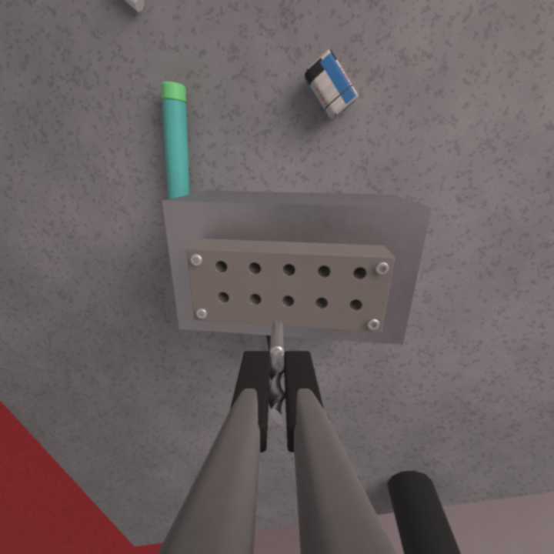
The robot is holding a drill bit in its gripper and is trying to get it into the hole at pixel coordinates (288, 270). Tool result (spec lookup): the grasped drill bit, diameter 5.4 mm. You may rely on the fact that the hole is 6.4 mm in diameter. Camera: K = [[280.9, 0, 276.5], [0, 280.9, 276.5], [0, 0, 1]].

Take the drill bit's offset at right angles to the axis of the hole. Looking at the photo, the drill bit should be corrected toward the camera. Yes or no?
Yes
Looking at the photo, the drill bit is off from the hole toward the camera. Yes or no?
No
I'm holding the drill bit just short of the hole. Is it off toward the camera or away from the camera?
It's off away from the camera.
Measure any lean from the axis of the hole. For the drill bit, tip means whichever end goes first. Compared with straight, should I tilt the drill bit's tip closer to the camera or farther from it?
Closer to the camera.
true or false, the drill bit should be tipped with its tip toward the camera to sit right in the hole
true
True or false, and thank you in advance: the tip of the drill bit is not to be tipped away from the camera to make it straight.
True
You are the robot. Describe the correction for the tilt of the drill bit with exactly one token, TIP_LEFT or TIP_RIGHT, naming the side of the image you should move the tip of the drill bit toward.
TIP_RIGHT
